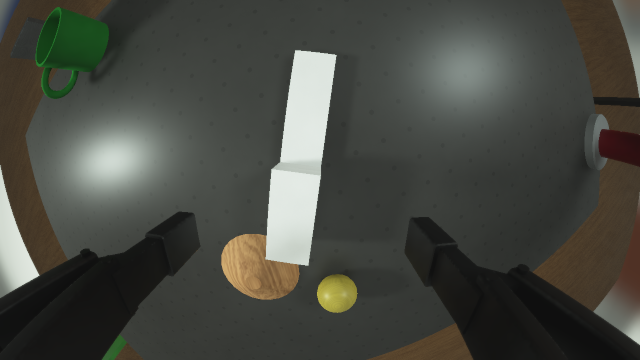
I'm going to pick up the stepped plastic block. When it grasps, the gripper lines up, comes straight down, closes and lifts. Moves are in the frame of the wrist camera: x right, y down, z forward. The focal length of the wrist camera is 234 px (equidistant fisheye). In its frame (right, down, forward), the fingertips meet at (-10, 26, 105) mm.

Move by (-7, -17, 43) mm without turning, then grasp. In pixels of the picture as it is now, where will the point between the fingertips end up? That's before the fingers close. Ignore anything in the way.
(293, 195)

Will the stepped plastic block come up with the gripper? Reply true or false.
false
